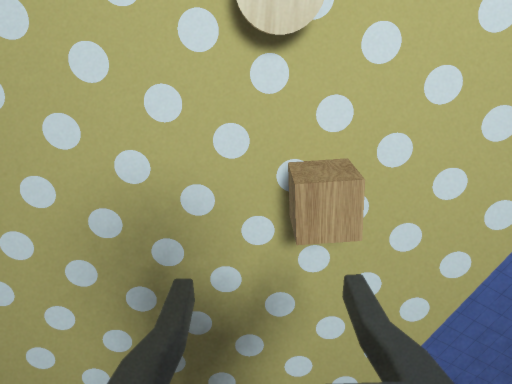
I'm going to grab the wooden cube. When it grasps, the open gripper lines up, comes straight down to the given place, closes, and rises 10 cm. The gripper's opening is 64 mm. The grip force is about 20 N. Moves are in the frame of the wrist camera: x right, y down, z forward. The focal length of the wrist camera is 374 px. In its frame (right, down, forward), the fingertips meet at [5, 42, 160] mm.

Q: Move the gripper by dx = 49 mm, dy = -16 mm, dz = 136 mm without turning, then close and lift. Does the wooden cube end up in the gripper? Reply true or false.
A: true

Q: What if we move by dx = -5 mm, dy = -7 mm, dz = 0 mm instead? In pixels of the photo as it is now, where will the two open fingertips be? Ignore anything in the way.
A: [181, 275] and [330, 271]
